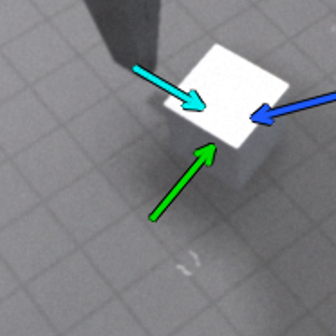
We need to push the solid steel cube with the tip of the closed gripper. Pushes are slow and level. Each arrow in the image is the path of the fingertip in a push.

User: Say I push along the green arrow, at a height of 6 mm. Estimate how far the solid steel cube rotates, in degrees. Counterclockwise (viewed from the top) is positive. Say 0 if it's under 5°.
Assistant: 0
